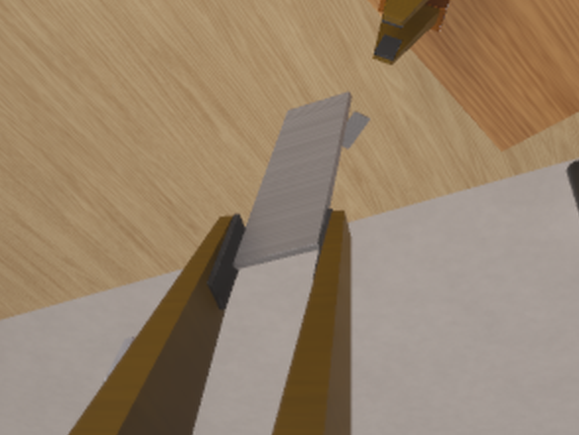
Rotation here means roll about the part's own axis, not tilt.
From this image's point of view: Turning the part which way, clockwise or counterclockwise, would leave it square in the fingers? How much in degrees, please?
16 deg clockwise
